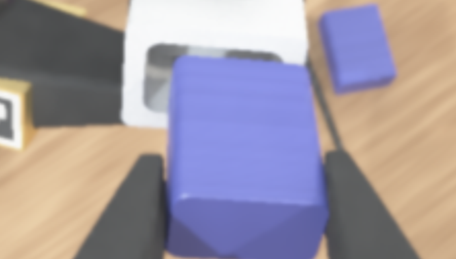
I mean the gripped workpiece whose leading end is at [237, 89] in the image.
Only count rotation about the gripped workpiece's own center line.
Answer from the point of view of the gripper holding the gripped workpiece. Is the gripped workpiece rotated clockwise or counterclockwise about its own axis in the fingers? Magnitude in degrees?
Clockwise, 10°
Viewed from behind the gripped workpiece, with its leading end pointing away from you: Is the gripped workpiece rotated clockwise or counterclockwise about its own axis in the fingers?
Clockwise
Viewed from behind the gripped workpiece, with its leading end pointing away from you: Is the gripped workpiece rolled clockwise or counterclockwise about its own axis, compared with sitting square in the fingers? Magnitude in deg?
Clockwise, 10°
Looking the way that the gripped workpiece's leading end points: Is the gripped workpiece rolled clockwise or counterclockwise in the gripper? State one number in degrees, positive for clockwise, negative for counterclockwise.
10
